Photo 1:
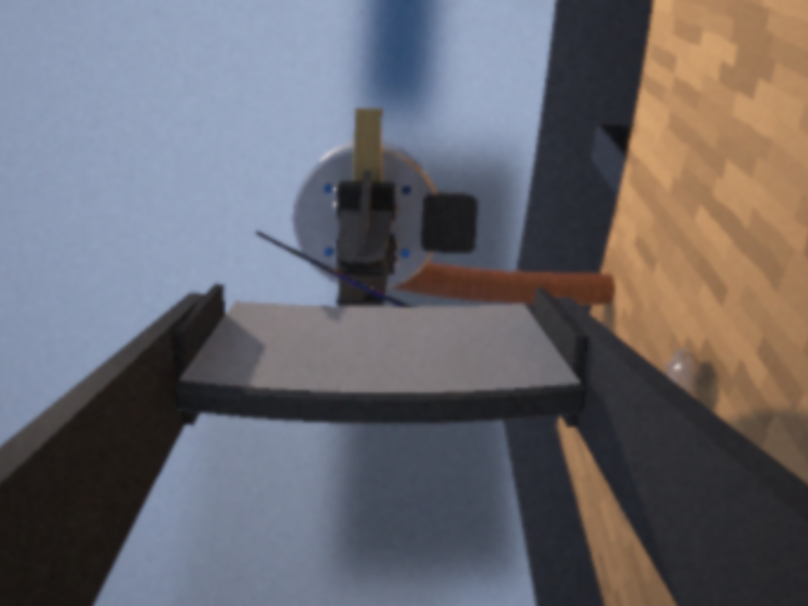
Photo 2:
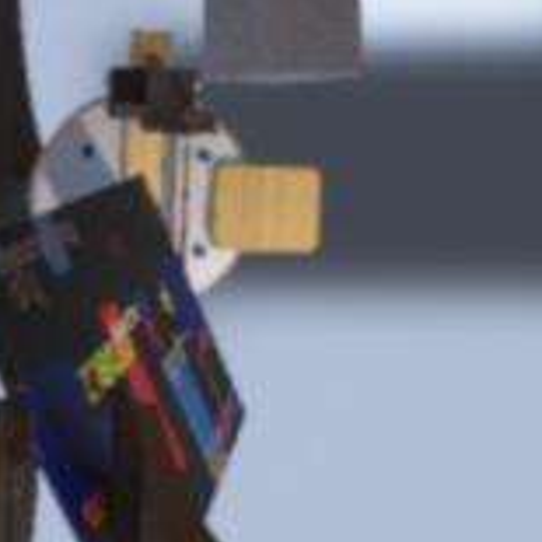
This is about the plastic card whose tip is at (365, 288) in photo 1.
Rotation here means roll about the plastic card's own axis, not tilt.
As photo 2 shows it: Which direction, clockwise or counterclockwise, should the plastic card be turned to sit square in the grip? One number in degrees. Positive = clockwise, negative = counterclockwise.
26
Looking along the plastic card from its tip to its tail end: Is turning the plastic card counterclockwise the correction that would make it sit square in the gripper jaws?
yes
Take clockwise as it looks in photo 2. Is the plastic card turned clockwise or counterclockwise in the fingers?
counterclockwise
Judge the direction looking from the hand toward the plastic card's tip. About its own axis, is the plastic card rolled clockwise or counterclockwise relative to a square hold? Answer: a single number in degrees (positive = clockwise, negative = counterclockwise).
-26
